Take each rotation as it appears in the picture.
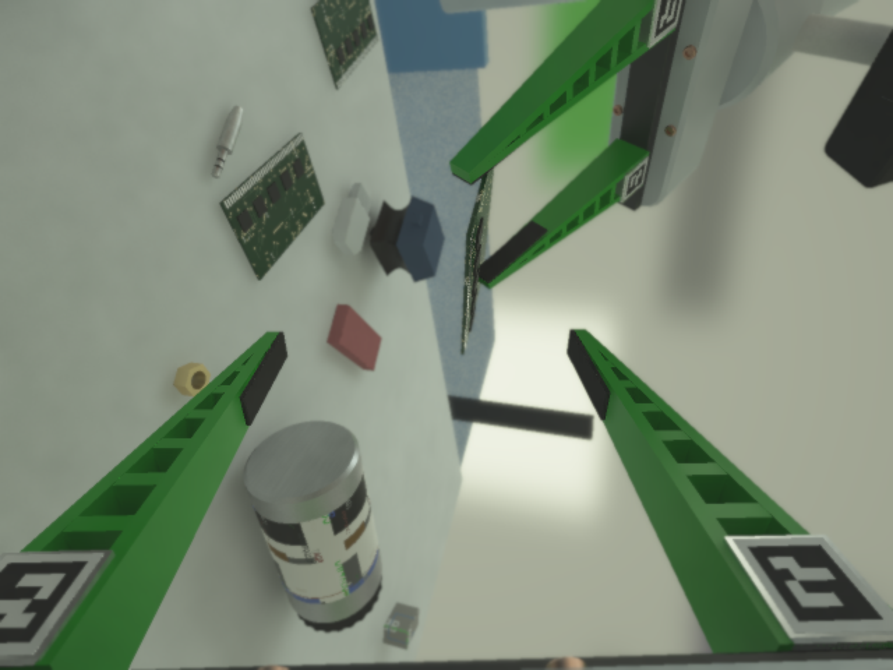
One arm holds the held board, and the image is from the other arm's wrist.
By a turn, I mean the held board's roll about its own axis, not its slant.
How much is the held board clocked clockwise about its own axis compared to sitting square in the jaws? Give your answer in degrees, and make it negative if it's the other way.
10
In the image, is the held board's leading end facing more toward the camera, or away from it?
toward
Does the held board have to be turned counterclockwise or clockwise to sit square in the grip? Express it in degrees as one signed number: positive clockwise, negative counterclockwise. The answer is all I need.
-10
